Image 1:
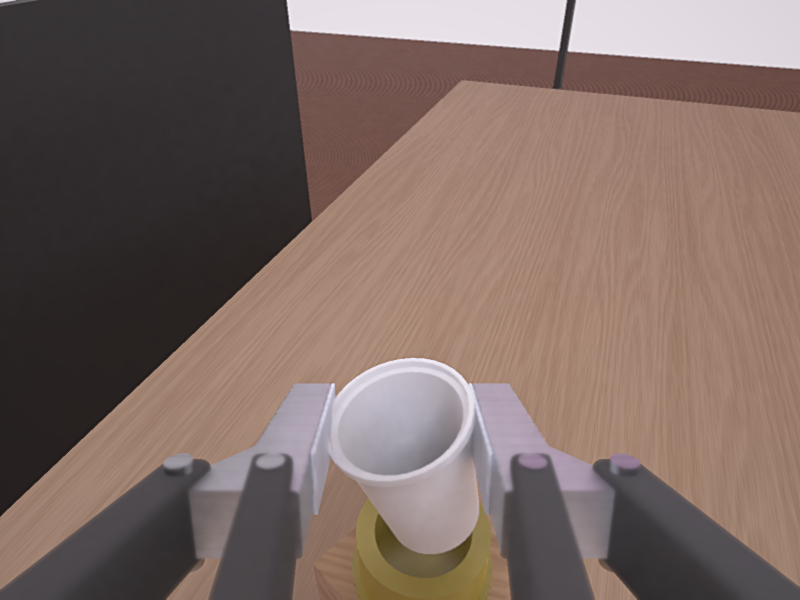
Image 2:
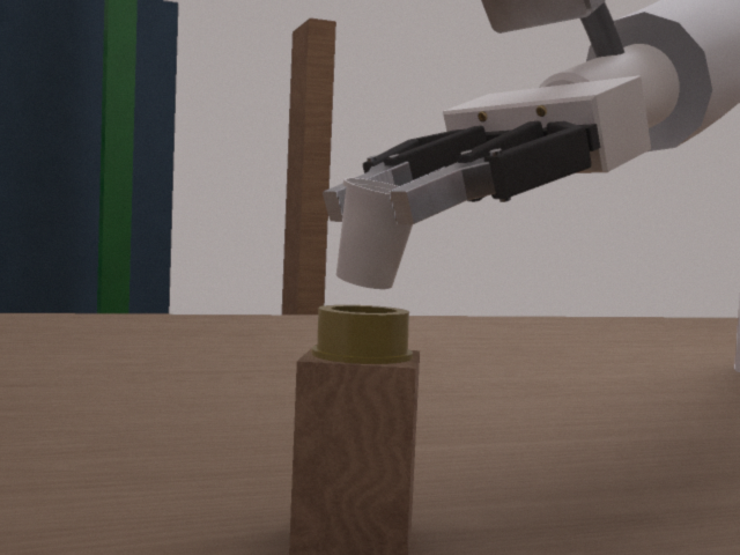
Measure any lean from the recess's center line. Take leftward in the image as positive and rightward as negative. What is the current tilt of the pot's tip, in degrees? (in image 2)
10°
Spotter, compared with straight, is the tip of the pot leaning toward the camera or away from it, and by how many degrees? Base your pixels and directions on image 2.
Away from the camera, 10°
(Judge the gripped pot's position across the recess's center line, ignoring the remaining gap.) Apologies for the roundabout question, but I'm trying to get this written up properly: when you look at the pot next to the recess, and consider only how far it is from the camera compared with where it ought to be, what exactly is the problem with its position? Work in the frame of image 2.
It's too far from the camera
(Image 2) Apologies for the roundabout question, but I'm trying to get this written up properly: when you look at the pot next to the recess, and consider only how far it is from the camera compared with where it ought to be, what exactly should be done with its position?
Move it closer to the camera
